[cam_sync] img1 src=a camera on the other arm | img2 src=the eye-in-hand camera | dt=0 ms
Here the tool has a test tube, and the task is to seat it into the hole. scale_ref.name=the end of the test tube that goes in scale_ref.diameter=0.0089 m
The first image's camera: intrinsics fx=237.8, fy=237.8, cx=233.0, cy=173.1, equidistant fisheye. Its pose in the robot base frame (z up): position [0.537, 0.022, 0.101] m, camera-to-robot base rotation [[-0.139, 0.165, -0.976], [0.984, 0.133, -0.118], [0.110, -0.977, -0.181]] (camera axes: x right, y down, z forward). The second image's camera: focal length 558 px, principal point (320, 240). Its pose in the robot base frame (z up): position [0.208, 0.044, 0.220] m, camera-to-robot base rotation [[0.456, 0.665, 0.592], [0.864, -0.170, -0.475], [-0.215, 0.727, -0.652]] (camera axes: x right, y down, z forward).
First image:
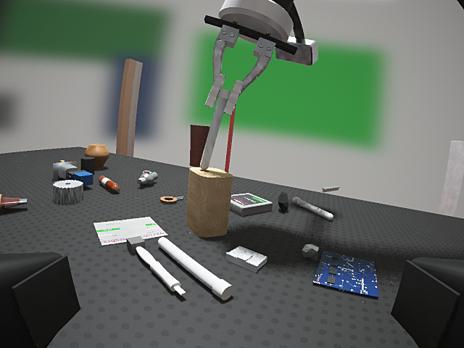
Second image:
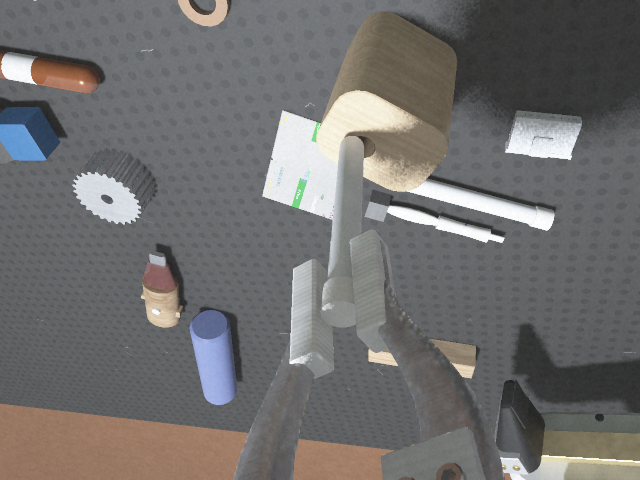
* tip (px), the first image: (203, 169)
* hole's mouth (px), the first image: (204, 170)
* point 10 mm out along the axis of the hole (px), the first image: (205, 160)
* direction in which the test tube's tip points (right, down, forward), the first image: [-0.28, 0.94, 0.18]
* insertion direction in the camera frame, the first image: [-0.11, 0.98, 0.18]
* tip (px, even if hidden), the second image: (352, 141)
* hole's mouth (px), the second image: (362, 147)
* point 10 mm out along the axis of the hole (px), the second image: (357, 164)
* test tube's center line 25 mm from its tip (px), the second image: (349, 182)
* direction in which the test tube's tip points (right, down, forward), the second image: [0.08, -0.68, 0.73]
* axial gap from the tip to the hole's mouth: 0 mm
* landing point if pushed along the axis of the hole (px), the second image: (352, 141)
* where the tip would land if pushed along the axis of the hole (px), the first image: (203, 169)
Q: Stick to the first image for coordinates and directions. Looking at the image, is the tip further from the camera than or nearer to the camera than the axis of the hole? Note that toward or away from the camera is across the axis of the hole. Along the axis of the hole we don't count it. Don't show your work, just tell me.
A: further
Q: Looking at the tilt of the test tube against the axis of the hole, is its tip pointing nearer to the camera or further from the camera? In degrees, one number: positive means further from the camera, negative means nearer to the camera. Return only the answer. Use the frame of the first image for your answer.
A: 1
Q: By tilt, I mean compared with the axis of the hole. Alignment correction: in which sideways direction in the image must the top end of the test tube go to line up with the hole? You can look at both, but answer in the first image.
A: Left
